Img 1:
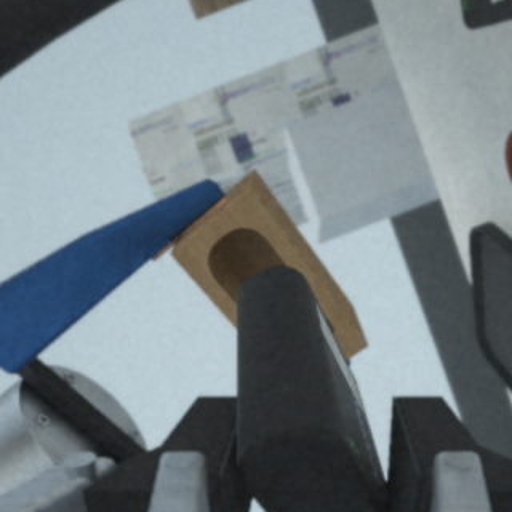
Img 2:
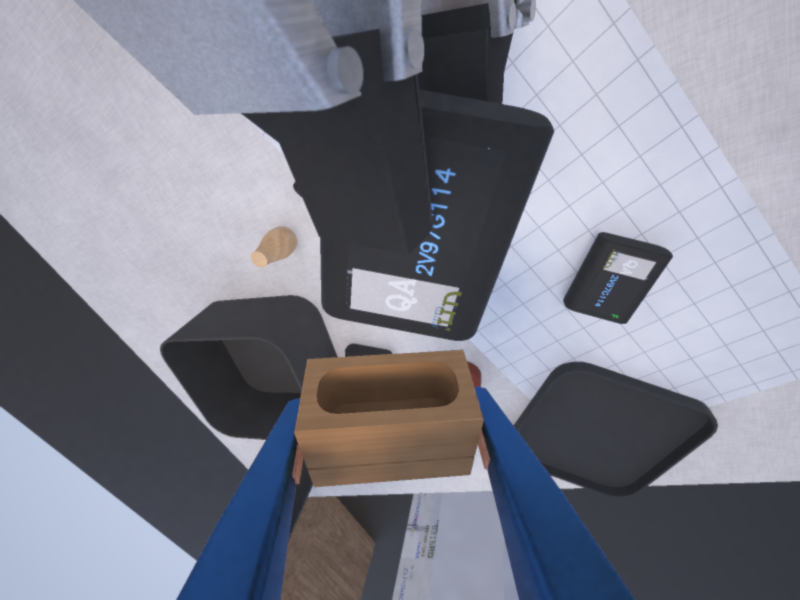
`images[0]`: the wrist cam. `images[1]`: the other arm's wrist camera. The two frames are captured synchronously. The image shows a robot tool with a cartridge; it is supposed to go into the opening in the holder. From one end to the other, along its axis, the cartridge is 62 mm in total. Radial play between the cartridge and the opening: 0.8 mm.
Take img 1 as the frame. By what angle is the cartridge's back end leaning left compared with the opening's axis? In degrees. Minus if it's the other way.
-2
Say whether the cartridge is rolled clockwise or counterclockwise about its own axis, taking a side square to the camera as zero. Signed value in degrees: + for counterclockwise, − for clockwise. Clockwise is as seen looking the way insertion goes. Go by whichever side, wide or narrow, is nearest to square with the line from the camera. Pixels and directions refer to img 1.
+16
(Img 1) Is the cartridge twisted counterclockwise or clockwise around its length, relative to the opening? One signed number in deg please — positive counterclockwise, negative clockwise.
-12
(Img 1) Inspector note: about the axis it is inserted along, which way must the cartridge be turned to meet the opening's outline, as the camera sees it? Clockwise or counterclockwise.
counterclockwise
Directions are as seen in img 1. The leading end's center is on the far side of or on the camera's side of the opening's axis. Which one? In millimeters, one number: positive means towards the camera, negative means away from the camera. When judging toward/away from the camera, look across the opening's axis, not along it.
-1.6
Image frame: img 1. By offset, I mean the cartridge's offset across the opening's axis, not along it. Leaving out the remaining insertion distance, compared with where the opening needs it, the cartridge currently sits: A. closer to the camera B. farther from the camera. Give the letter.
B
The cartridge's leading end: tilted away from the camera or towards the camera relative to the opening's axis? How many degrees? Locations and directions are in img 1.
8 degrees towards
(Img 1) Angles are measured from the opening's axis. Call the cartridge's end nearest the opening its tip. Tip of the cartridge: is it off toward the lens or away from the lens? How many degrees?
Toward the lens, 8°
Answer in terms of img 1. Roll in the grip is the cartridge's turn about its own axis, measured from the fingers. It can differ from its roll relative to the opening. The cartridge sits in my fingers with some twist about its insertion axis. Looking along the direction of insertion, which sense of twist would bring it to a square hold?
Clockwise
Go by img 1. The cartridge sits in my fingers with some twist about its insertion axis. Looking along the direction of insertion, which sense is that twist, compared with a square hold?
Counterclockwise
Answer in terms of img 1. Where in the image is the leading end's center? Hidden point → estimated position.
(301,347)
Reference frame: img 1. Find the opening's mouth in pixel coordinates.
(275,303)
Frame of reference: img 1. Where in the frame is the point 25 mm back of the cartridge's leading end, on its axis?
(311,403)
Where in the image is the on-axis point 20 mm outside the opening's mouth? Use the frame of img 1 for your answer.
(276,326)
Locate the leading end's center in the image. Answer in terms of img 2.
(399,311)
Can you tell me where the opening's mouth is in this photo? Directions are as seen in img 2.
(388,386)
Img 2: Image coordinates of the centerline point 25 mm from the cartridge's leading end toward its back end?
(411,246)
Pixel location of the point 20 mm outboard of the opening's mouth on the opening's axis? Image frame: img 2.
(386,348)
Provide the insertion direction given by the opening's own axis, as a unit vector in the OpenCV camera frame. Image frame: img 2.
[0.01, 0.79, 0.62]
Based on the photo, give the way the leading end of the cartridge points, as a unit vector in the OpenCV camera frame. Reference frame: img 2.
[-0.13, 0.76, 0.64]
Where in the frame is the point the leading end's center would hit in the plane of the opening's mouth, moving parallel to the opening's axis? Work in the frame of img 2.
(400,374)
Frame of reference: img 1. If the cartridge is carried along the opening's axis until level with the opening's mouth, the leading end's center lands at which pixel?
(296,306)
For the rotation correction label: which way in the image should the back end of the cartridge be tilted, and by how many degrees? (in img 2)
Left, 8°
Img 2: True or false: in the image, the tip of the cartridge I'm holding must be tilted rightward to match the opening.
True
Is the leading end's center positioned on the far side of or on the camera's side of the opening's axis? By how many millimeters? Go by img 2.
5.0 mm to the far side
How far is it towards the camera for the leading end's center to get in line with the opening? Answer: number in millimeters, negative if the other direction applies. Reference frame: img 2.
+5.0
